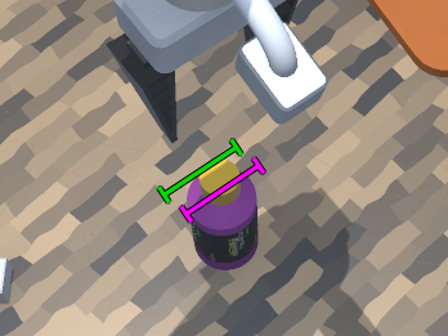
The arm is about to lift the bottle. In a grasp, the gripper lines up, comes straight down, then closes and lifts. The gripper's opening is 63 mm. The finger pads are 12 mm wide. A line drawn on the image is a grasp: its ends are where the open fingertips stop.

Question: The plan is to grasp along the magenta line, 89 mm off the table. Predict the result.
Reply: It's held firmly, and lifts cleanly.
